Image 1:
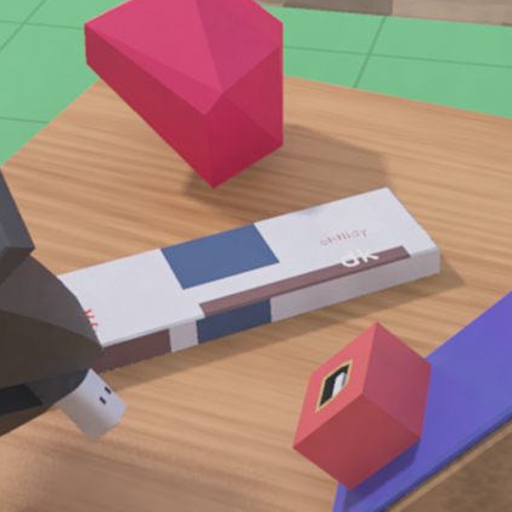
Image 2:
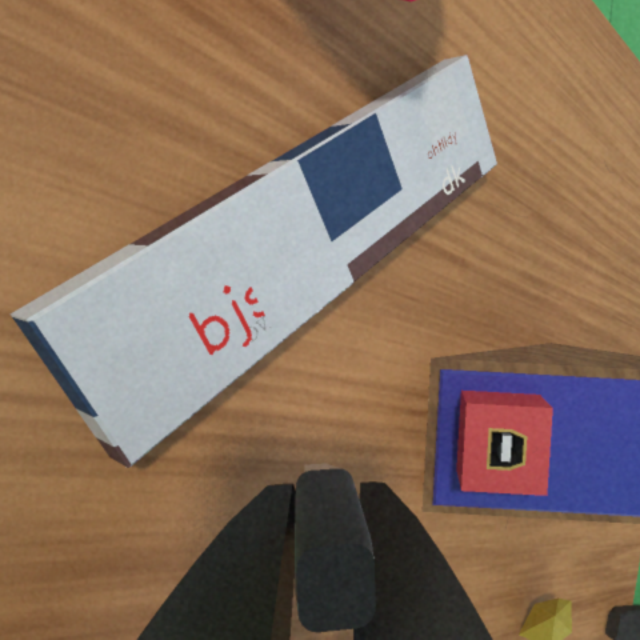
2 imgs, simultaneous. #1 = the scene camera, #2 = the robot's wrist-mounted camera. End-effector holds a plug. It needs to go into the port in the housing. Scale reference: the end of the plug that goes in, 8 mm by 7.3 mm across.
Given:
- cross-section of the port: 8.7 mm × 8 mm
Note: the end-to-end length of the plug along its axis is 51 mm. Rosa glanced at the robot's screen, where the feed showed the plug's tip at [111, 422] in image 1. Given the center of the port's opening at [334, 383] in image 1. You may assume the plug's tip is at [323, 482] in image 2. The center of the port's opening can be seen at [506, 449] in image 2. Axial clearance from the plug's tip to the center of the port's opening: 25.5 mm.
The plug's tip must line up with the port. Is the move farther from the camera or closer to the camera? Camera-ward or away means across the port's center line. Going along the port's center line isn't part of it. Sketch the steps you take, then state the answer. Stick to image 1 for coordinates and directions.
Image 1: tip at [111, 422], port at [334, 383]
Image 2: tip at [323, 482], port at [506, 449]
Let g be the gap along the axis, d the offset away from image 1's camera, and s the offset downward in image 1
s ≈ 32.3 mm
In image 1 it looks 32.5 mm out along the axis: 0.94 g + 0.35 d - 0.02 s = 32.5
In image 2 it looks -10.5 mm out along the axis: 0.32 g - 0.93 d + 0.19 s = -10.5
Solving: g = 25.4 mm, d = 26.6 mm
So: closer
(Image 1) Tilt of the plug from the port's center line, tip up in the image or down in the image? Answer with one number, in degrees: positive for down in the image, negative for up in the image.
+10
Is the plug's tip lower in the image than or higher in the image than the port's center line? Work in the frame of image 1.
lower
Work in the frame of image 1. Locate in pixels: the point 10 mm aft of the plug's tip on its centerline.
[78, 389]
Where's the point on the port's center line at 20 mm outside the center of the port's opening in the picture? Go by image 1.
[258, 325]
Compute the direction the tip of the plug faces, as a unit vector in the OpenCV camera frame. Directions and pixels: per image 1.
[0.61, 0.74, 0.29]
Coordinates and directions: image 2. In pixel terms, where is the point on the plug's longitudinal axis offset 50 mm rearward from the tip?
[336, 585]
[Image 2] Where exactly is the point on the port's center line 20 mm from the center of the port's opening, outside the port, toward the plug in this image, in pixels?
[521, 477]
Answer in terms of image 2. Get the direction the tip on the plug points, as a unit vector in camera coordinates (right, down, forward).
[-0.15, 0.03, 0.99]
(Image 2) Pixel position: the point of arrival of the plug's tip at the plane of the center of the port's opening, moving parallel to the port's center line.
[336, 446]
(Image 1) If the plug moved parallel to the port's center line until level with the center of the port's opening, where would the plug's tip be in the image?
[206, 489]
